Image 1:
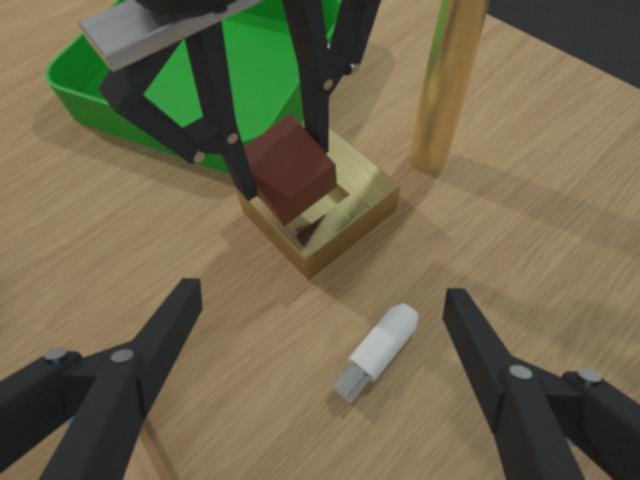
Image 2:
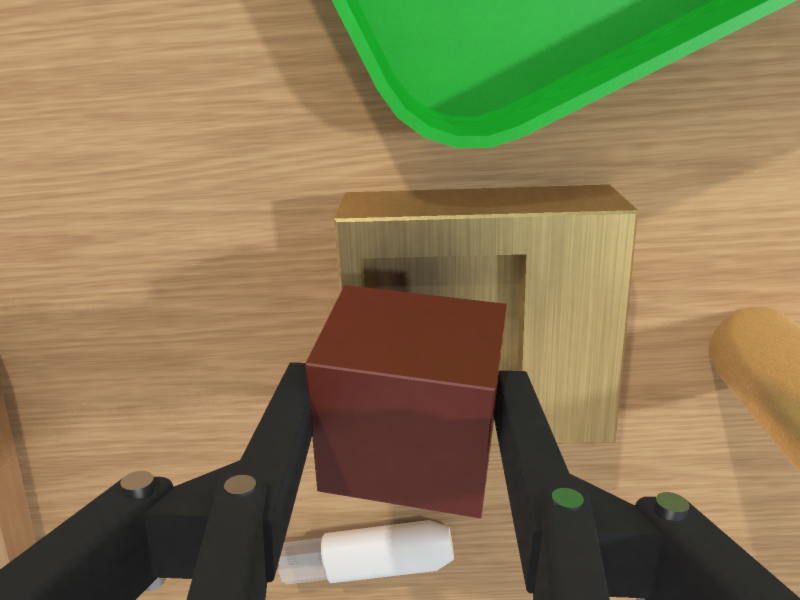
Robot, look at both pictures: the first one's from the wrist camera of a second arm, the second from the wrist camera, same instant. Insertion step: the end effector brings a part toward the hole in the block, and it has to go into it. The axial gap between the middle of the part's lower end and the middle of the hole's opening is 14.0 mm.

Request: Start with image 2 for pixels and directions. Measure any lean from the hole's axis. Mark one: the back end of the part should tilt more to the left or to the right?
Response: right
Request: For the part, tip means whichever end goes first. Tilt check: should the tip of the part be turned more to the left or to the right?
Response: left
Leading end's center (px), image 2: [422, 357]
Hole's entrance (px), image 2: [443, 331]
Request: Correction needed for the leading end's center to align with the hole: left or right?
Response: Right
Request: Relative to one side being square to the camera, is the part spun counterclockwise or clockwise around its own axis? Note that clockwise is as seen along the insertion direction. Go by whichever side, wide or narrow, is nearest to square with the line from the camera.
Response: Counterclockwise
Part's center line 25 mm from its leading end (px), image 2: [400, 434]
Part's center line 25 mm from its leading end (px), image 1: [284, 162]
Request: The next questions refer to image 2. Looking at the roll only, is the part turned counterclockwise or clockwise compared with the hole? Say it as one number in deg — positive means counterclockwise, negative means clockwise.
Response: -4
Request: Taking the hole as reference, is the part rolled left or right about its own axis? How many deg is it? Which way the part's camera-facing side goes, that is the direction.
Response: Right, 4 degrees
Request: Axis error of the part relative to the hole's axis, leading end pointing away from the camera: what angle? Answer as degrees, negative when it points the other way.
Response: -11
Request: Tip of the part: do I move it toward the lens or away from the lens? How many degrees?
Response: Away from the lens, 11°
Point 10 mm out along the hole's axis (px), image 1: [299, 182]
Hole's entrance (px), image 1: [300, 193]
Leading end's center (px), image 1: [290, 182]
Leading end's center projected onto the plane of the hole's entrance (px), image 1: [293, 198]
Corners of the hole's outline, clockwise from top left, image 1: [252, 191], [305, 155], [350, 194], [295, 235]
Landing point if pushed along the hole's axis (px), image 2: [422, 331]
